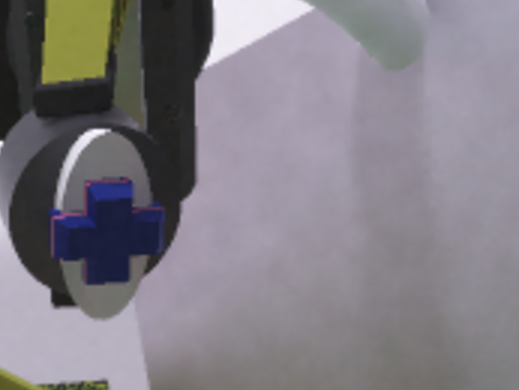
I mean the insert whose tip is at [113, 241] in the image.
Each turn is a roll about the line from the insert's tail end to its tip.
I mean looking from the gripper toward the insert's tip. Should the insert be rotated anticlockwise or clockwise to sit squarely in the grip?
Clockwise
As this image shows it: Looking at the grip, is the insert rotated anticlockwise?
No
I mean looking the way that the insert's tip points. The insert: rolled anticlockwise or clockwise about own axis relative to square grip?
Anticlockwise
